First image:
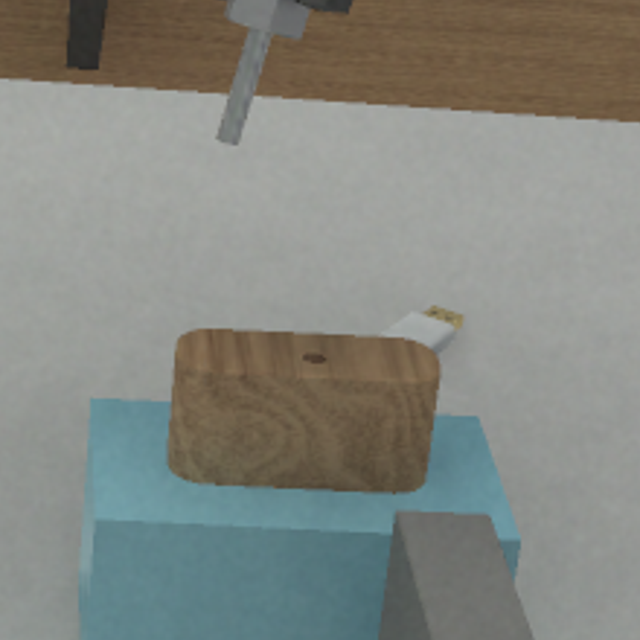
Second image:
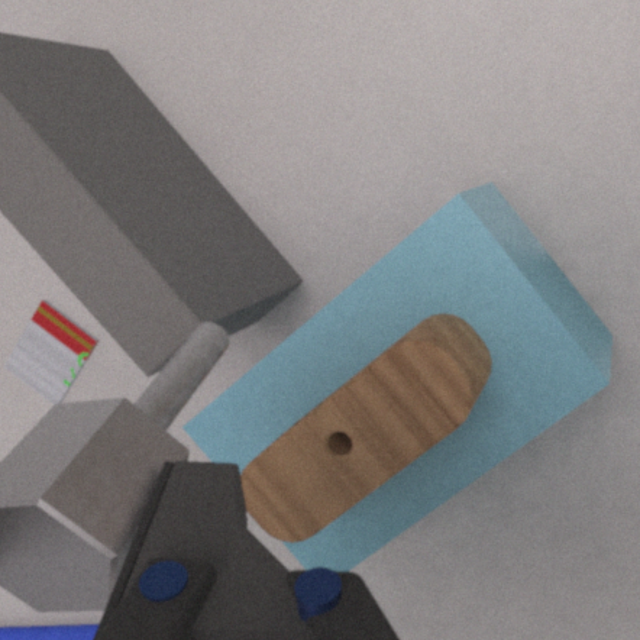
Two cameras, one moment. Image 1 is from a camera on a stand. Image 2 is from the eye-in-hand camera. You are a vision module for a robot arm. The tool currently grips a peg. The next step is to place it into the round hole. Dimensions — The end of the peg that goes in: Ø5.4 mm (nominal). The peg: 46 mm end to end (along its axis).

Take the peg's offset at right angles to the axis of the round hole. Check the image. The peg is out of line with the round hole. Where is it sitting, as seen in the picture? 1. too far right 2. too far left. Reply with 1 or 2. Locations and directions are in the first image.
2

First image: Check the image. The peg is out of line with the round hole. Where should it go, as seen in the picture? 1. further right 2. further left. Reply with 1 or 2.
1

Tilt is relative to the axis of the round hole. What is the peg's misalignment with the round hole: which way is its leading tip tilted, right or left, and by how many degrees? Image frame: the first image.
Left, 11 degrees

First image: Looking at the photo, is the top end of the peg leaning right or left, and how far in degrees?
Right, 11°

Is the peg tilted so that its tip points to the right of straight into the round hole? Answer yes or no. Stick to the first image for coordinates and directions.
no

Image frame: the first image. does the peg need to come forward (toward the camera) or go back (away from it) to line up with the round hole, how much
back, 33.3 mm

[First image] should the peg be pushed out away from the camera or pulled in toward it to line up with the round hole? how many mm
pushed out away from the camera, 33.3 mm

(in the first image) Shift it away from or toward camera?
Away

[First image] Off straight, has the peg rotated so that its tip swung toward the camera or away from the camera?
Toward the camera
